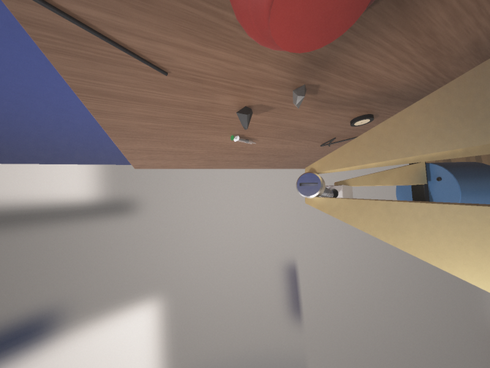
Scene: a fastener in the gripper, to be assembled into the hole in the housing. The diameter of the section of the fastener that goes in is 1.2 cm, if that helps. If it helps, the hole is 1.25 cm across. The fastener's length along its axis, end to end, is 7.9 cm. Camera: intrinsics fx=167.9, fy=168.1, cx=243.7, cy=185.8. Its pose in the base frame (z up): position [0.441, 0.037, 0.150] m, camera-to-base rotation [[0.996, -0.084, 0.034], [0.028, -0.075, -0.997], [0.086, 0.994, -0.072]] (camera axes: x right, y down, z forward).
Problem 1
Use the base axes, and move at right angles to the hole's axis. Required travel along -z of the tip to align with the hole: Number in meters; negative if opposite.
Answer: 0.001
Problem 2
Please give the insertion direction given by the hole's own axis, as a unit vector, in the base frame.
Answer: [0.71, -0.70, 0.04]
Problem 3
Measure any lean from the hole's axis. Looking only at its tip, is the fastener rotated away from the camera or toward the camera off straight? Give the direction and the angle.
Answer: Away from the camera, 6°
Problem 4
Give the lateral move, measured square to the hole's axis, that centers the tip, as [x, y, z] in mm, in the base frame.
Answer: [2.9, 2.9, -0.9]
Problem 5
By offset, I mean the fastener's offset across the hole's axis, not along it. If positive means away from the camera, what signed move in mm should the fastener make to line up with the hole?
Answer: -4 mm
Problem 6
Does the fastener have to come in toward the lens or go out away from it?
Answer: in
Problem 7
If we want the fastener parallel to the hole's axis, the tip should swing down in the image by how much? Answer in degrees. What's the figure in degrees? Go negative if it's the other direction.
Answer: -6
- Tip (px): (328, 194)
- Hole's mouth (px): (332, 193)
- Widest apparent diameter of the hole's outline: 11 px
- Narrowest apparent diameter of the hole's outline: 10 px
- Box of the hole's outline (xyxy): [327, 188, 338, 198]
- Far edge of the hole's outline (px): (327, 193)
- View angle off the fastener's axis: 13 degrees
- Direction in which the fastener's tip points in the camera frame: [0.61, 0.15, 0.78]
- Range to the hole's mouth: 23.4 cm
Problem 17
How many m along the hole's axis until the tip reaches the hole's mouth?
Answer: Hard to tell at this size: probably 0.000 to 0.023 m. A closer look would help.
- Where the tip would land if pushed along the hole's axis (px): (329, 194)
